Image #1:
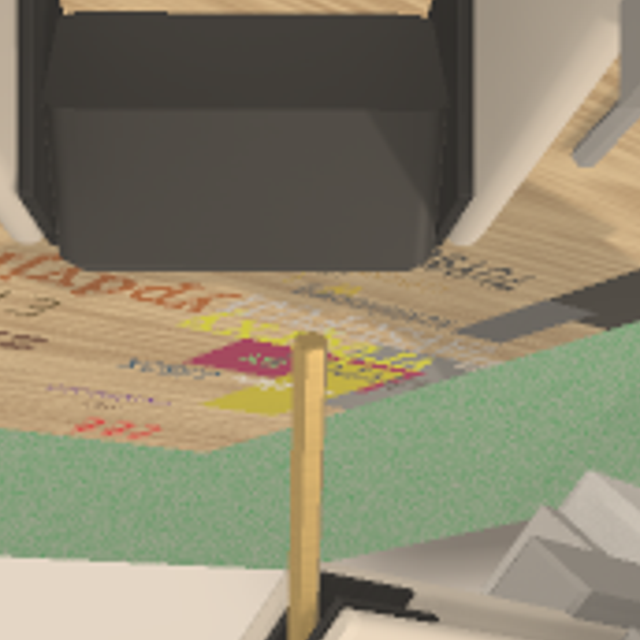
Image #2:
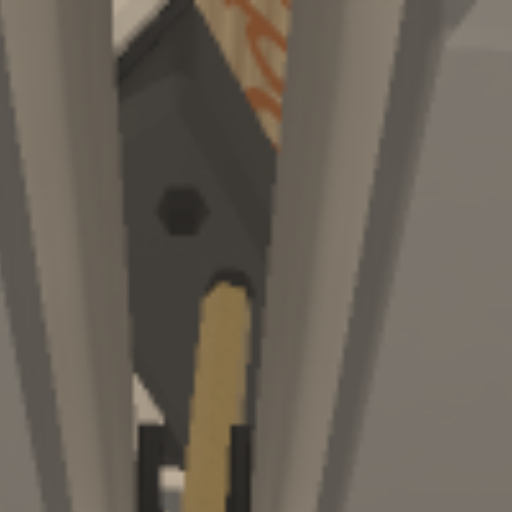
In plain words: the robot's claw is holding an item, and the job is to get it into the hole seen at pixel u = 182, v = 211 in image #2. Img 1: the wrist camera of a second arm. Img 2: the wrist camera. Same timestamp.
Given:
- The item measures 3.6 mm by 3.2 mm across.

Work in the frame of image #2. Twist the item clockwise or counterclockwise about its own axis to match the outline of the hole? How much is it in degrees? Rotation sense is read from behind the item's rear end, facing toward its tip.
16 deg counterclockwise
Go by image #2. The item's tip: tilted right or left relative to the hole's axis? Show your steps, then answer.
Tip at (227, 304)
20 mm back along its center line: (213, 459)
If it were straight, that would be at (227, 453)
The difference has a component of 14.4 px left
At about 14.73 px/mm, that's 14.4 / 14.73 = 1.0 mm
Its rear end leans asin(1.0 / 20) = 3° that way, so its tip points right
Answer: Right
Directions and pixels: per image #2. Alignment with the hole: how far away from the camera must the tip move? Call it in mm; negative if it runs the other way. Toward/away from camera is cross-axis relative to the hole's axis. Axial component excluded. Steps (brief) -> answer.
Image #2: tip at (227, 304), hole at (182, 211)
Image #1: tip at (310, 339), hole at (325, 212)
Let g be the gap along the axis, d the offset away from image #2's camera, and s the offset to the right in image #2
s ≈ 3.5 mm
In image #2 it looks 6.0 mm out along the axis: 0.43 g + 0.9 d - 0.02 s = 6.0
In image #1 it looks 12.3 mm out along the axis: 0.85 g + 0.3 d - 0.43 s = 12.3
Solving: g = 16.7 mm, d = -1.2 mm
Answer: +1.2
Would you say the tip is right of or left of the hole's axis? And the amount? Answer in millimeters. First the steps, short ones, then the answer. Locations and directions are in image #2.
Tip at (227, 304), hole at (182, 211)
Gap along the axis ≈ 16.7 mm
Pushed straight in, it lands at (226, 197)
Its miss has a component of 44.0 px right
Scale that way ≈ 12.68 px/mm
Offset = 44.0 / 12.68 = 3.5 mm
Answer: 3.5 mm right
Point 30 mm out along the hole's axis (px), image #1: (315, 465)
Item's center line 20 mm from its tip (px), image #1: (306, 496)
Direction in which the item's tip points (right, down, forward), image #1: [0.02, -0.76, -0.65]
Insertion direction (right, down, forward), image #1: [0.02, -0.72, -0.69]
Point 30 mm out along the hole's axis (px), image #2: (177, 415)
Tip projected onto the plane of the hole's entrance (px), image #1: (315, 191)
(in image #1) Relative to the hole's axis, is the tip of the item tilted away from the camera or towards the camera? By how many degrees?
3 deg away
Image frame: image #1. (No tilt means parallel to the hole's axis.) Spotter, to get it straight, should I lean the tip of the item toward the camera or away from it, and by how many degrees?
Toward the camera, 3°
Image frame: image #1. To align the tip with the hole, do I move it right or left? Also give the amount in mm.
1.0 mm right
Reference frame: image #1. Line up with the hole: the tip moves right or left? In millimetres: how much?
1.0 mm right
